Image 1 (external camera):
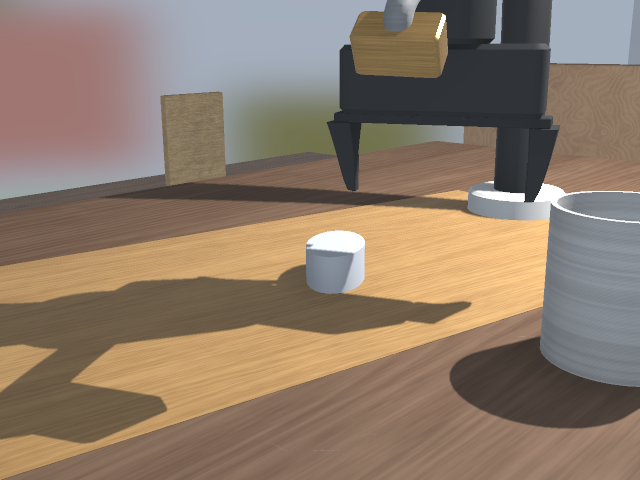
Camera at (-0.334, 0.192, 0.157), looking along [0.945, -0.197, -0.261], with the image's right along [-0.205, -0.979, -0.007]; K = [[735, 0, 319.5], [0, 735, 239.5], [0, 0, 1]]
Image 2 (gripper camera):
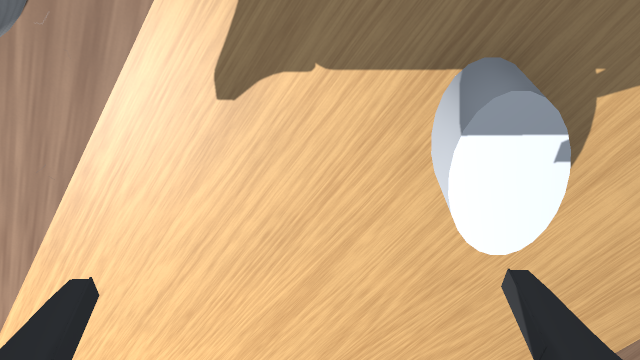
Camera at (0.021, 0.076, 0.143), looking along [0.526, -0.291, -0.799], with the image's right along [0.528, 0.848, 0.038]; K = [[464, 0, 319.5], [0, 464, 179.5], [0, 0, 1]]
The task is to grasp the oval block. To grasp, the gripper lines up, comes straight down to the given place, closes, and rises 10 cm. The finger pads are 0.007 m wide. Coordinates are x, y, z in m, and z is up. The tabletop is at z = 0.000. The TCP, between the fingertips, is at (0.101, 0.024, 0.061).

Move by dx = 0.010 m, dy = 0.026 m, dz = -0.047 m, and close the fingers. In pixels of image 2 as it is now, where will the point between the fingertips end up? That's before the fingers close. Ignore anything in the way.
(381, 162)

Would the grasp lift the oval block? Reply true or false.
false

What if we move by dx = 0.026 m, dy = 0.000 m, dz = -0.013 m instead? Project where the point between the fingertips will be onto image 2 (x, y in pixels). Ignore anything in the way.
(347, 295)

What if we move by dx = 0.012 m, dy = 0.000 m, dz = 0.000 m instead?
(326, 305)
